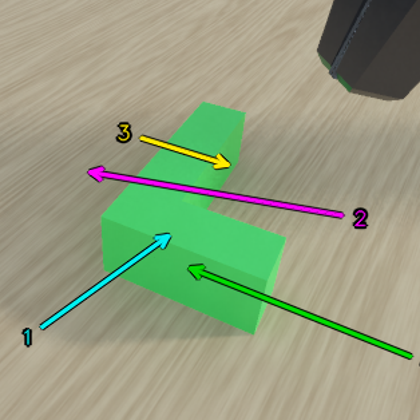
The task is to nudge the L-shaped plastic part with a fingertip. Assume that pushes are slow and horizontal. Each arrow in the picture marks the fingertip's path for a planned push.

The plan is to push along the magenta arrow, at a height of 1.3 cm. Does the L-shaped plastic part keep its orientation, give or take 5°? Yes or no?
No
